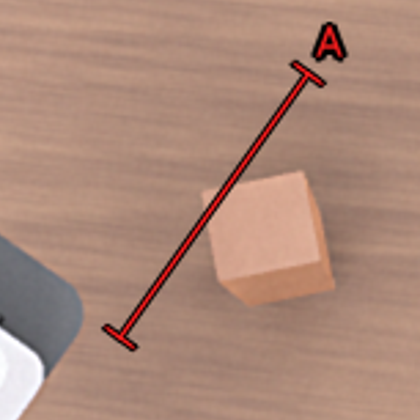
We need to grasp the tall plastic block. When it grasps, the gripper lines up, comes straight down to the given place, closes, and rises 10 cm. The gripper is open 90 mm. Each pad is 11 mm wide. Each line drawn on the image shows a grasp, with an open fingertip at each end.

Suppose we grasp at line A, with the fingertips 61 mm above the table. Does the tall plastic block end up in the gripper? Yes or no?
No
